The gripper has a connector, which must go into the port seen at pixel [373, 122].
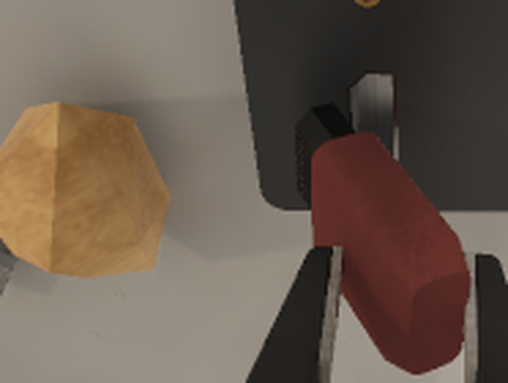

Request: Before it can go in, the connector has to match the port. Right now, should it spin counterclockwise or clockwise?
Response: counterclockwise
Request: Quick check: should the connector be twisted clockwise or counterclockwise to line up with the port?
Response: counterclockwise
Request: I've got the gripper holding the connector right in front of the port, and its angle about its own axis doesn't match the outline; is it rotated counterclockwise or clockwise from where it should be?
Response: It's rotated 3° clockwise from where it should be.
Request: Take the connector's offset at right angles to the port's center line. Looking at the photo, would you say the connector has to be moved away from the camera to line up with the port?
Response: No
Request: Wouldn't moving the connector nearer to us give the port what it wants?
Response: Yes
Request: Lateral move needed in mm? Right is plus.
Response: 10.2 mm
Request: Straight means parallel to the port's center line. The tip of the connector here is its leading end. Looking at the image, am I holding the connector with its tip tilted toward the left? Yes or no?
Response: Yes
